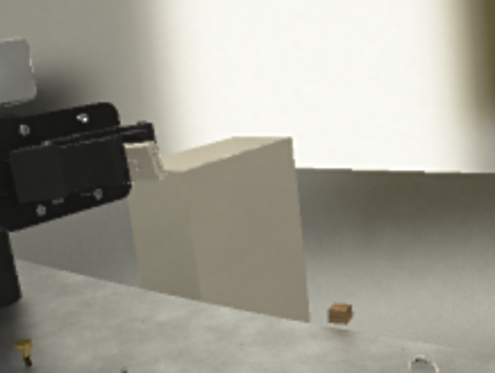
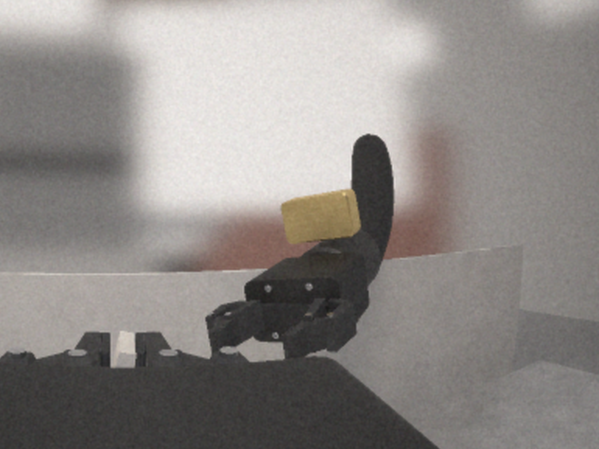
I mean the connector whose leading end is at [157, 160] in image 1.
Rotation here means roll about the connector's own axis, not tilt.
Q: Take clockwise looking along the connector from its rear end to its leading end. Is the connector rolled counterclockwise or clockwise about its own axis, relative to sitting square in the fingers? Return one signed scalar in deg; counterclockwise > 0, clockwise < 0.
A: -12
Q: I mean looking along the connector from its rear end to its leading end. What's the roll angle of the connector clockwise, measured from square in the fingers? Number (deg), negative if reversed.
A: +12
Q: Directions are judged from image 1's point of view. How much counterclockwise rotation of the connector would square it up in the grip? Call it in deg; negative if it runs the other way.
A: -12
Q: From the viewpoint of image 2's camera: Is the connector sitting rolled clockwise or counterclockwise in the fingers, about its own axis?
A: Clockwise
